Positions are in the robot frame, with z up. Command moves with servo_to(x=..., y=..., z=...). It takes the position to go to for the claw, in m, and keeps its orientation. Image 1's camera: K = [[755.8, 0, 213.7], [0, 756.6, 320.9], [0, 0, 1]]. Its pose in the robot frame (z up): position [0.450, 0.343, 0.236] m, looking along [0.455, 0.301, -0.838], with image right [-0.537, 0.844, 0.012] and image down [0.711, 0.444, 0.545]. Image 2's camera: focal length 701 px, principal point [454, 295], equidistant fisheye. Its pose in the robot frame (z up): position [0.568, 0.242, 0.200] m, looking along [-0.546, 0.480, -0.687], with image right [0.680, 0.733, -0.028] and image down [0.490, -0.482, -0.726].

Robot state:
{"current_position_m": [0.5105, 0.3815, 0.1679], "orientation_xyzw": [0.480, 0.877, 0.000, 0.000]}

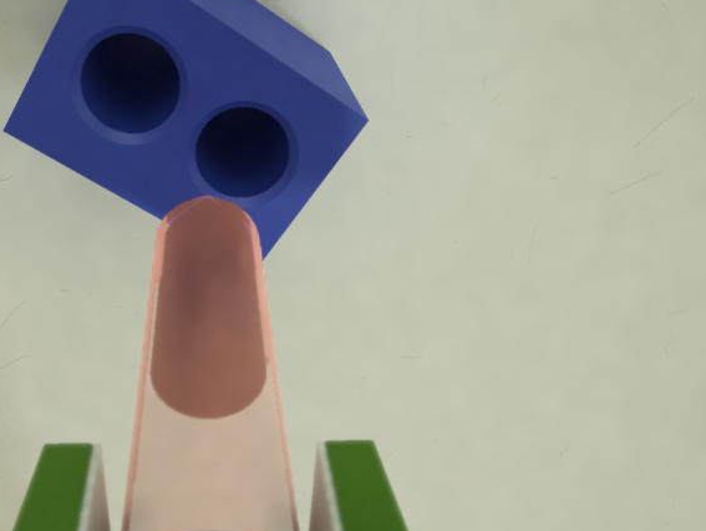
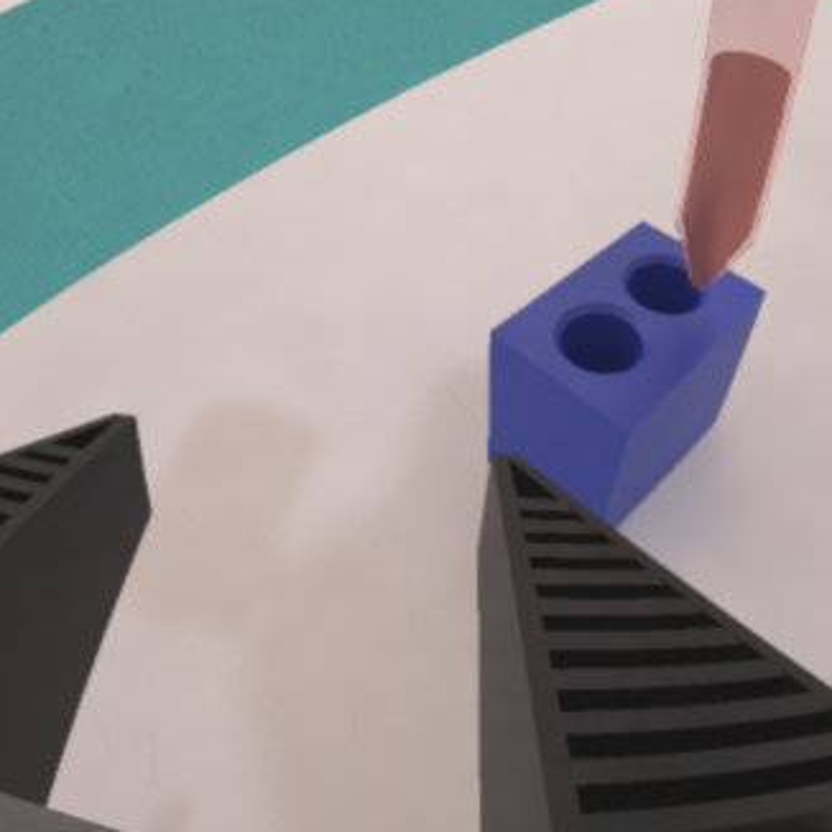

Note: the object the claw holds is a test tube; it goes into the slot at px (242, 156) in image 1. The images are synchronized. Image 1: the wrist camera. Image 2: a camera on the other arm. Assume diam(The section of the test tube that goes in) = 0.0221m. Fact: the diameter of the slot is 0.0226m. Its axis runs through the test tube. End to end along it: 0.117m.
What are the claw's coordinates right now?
[0.5105, 0.3815, 0.1679]
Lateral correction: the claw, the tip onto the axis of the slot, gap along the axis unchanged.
servo_to(x=0.4988, y=0.3842, z=0.1679)
